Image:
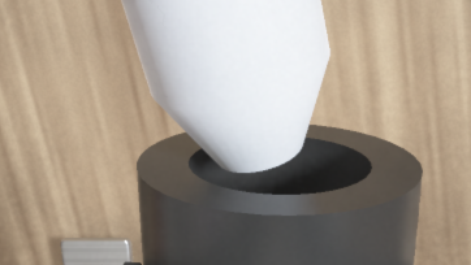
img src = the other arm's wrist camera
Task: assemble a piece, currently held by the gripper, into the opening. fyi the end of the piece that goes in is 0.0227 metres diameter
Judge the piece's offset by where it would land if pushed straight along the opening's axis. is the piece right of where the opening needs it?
no
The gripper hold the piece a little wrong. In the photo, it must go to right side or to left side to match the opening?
Right side
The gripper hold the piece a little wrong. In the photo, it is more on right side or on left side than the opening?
Left side
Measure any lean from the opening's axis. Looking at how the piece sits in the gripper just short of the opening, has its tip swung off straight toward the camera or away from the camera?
Its tip has swung 8° away from the camera.
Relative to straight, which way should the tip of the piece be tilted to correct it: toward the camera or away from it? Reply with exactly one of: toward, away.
toward
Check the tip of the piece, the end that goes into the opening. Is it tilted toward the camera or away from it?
Away from it
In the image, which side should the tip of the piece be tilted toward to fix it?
Left
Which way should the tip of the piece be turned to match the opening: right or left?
Left
